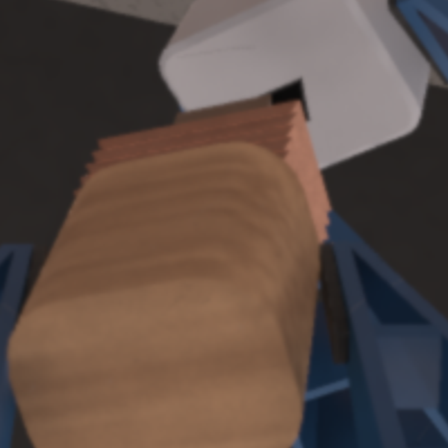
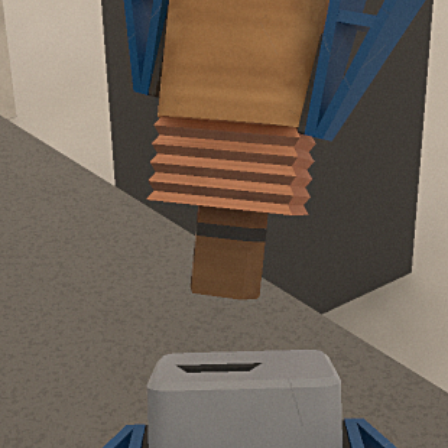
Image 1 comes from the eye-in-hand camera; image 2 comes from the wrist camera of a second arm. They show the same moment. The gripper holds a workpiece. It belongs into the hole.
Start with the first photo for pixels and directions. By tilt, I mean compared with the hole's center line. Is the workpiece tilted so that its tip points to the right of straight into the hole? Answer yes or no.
no

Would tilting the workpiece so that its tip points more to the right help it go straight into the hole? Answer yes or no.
yes

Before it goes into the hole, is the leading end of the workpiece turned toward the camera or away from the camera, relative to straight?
away

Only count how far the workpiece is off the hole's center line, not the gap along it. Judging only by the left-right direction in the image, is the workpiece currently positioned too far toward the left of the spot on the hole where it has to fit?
Yes

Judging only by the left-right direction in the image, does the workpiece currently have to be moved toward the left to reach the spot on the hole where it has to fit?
No

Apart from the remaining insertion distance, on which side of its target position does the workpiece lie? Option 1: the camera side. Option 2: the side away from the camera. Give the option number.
1

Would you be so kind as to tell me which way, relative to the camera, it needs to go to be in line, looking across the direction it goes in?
Away from the camera

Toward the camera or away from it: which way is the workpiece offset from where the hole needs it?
Toward

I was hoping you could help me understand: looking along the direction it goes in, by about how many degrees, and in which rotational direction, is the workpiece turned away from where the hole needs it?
15° clockwise

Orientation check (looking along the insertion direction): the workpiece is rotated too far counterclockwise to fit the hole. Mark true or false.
False

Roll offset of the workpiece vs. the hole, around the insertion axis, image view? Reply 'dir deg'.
cw 15
